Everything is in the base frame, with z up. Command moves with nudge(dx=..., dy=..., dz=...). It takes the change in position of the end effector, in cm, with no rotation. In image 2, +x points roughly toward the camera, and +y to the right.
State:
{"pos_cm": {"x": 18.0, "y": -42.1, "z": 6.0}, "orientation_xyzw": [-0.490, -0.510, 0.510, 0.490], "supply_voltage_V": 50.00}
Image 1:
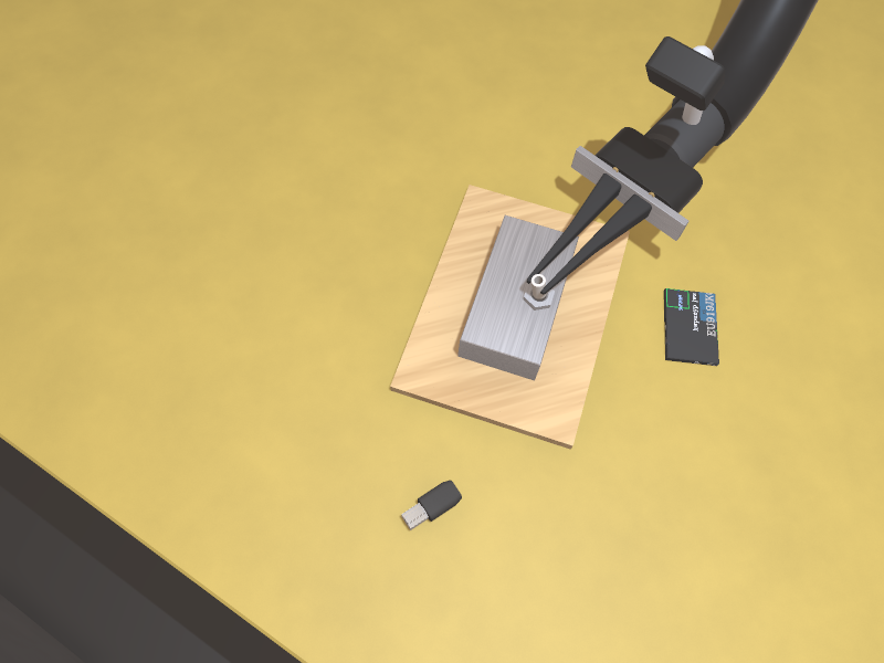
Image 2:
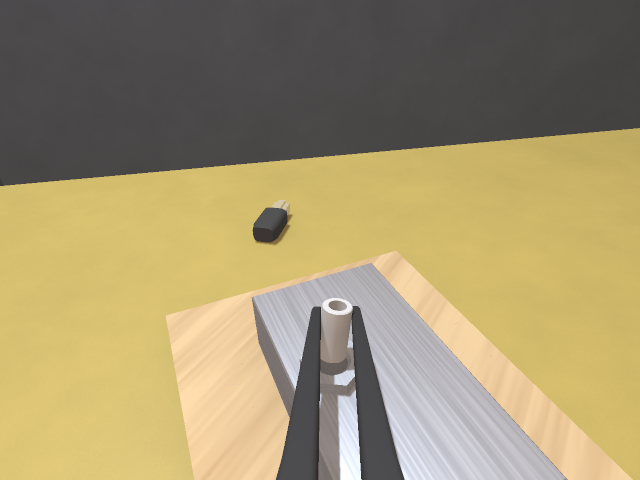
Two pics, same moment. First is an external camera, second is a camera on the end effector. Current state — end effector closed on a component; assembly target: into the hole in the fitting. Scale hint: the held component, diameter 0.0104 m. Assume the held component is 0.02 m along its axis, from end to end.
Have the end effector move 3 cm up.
nudge(dx=0.0, dy=0.0, dz=3.0)
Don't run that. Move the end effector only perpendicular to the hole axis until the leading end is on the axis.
nudge(dx=0.1, dy=0.0, dz=0.0)
